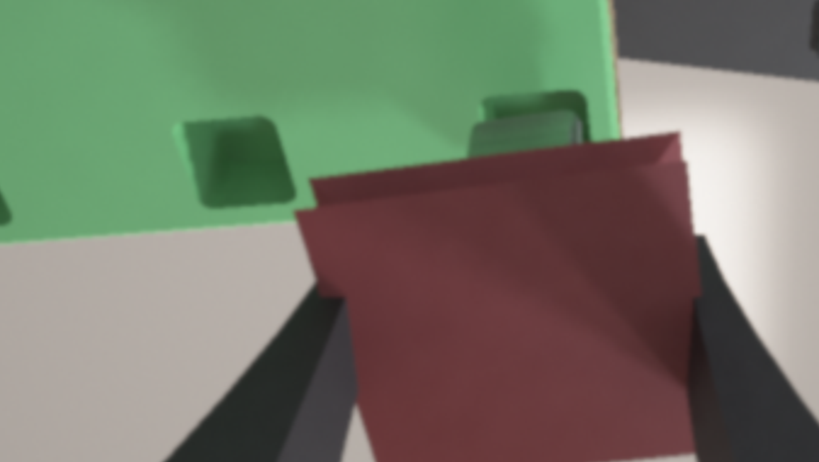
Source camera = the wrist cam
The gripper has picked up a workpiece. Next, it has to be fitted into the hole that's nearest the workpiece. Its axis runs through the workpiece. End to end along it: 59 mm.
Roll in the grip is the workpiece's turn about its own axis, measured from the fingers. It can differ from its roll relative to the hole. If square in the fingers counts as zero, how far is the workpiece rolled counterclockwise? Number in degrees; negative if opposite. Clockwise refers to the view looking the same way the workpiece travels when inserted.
8
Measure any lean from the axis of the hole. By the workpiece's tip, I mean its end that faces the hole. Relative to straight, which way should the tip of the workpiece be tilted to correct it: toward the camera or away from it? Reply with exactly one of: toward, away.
toward
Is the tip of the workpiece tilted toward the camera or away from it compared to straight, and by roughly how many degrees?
Away from the camera, 4°
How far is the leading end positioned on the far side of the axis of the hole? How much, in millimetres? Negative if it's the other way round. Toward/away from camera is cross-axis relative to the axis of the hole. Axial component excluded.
-2.8
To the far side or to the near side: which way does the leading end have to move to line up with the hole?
Far side
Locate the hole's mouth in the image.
(537, 139)
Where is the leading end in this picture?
(531, 161)
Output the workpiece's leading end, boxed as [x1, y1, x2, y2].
[472, 109, 588, 210]
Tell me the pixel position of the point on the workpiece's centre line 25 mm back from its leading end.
(527, 224)
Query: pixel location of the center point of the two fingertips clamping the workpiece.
(525, 267)
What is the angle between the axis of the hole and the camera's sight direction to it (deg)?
32
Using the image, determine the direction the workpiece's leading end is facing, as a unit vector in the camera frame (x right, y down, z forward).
[0.00, -0.46, 0.89]
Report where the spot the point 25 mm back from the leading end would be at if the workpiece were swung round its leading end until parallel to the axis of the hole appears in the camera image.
(525, 232)
